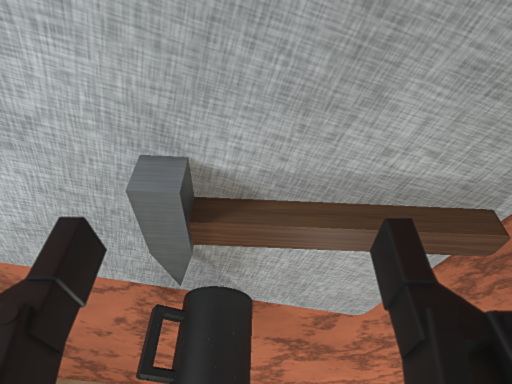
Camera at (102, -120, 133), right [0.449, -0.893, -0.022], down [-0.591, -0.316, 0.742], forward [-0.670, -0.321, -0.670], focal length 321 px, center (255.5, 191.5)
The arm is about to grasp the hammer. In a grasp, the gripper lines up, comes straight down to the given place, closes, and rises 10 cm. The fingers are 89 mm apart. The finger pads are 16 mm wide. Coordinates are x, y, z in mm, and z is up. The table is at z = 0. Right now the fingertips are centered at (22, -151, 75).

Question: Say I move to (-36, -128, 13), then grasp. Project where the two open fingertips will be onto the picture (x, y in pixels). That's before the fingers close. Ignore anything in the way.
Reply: (80, 181) and (241, 181)

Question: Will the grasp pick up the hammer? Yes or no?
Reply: Yes

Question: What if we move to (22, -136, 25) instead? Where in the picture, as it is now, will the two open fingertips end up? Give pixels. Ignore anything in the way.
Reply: (103, 123) and (319, 122)
